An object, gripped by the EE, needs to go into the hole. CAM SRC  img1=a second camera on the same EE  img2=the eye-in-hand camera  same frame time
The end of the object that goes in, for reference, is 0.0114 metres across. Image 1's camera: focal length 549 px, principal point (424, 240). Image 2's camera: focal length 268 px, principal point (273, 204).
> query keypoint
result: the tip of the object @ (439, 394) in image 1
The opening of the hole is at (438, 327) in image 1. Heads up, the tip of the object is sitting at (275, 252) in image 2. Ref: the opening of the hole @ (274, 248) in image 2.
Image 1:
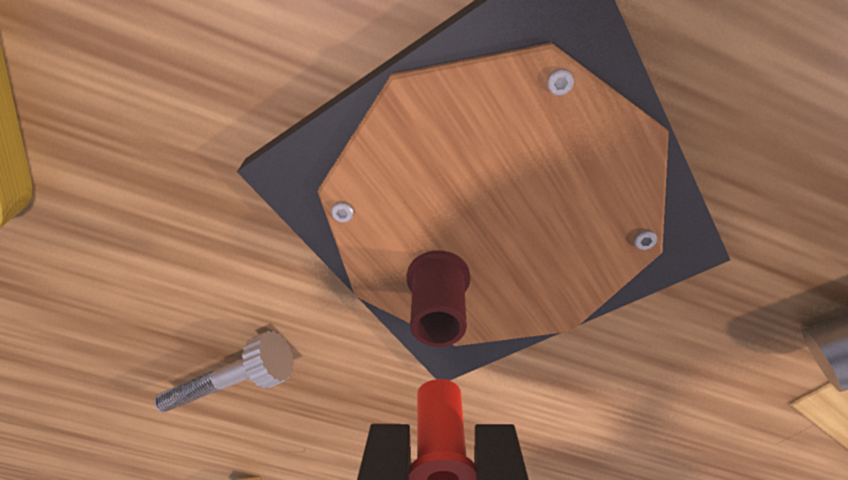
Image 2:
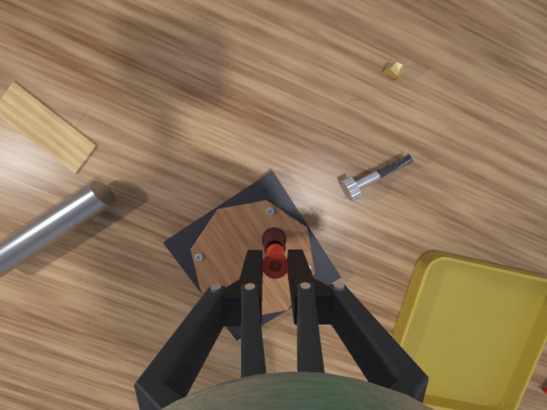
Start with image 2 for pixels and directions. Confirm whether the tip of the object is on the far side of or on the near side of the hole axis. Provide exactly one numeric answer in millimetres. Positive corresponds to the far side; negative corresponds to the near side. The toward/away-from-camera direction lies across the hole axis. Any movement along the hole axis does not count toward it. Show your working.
Image 2: tip at (275, 252), hole at (274, 248)
Image 1: tip at (439, 394), hole at (438, 327)
Let g be the gap along the axis, d the offset away from image 2's camera, and s the offset to the right in image 2
s ≈ 0.2 mm
In image 2 it looks 2.4 mm out along the axis: 0.32 g + 0.95 d = 2.4
In image 1 it looks 16.7 mm out along the axis: 0.69 g - 0.72 d + 0.07 s = 16.7
Solving: g = 19.8 mm, d = -4.2 mm
=> -4.2
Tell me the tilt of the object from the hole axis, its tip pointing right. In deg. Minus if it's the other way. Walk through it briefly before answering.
Tip at (275, 252)
20 mm back along its center line: (275, 263)
If it were straight, that would be at (276, 263)
The difference has a component of 1.2 px left
At about 1.72 px/mm, that's 1.2 / 1.72 = 0.7 mm
Its back end leans asin(0.7 / 20) = 2° that way, so its tip points right
=> 2
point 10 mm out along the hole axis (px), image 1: (438, 354)
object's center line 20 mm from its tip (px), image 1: (442, 464)
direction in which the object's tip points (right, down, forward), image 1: [-0.01, -0.57, 0.82]
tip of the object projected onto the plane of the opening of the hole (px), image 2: (274, 242)
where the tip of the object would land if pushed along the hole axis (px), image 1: (439, 338)
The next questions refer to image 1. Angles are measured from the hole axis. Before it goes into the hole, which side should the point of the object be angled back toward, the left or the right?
It should be angled back toward the right.
